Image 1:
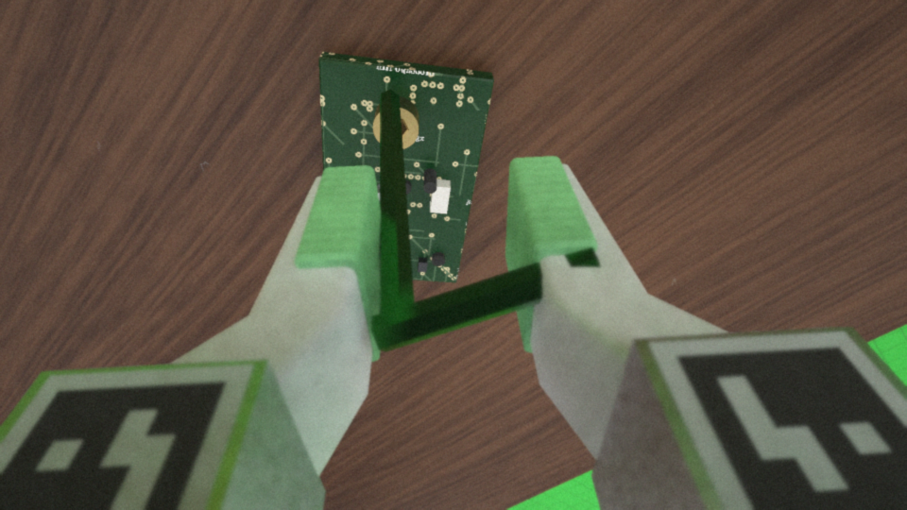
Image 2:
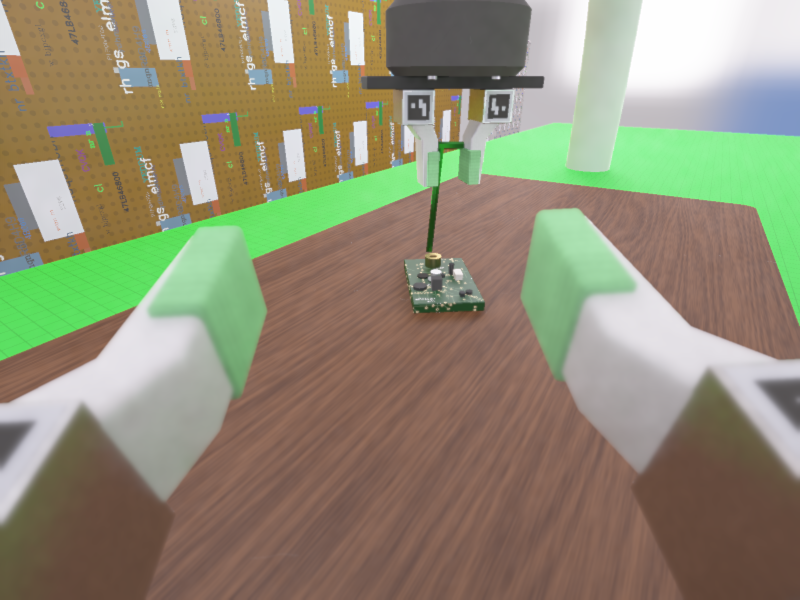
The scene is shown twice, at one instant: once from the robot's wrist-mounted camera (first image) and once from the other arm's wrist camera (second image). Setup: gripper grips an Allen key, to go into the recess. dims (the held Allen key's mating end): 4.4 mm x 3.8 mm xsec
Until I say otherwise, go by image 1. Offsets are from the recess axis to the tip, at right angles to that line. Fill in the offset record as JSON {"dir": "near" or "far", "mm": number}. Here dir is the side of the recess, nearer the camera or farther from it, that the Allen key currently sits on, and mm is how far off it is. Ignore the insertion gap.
{"dir": "near", "mm": 6.7}

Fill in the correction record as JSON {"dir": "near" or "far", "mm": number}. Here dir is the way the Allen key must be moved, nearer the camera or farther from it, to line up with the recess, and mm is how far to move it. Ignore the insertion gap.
{"dir": "far", "mm": 6.7}

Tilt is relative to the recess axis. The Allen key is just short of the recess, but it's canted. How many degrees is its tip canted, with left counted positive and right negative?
+4°

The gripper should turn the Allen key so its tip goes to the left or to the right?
So the tip goes to the right.

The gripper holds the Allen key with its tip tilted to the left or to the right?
The tip is tilted to the left.

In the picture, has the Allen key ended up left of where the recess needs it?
Yes

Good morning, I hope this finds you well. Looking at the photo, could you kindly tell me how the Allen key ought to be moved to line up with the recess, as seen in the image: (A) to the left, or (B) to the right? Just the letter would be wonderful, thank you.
B

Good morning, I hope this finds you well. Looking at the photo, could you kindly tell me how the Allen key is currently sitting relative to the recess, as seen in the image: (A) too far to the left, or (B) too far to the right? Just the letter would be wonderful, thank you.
A
